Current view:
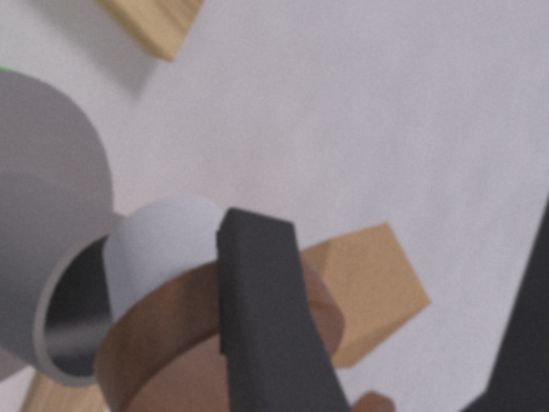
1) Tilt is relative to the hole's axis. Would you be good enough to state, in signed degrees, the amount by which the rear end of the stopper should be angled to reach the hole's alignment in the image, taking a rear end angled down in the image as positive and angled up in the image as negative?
-32°
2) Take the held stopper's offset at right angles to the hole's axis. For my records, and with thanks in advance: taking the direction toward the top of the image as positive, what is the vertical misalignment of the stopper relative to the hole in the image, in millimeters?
+18 mm
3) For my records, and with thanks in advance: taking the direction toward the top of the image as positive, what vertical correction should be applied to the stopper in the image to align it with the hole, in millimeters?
-18 mm
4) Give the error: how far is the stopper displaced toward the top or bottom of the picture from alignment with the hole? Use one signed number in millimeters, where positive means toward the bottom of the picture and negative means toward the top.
-18 mm
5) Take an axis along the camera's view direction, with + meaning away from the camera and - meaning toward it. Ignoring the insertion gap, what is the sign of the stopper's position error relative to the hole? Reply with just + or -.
-
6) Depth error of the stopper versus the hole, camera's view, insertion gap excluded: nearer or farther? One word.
nearer
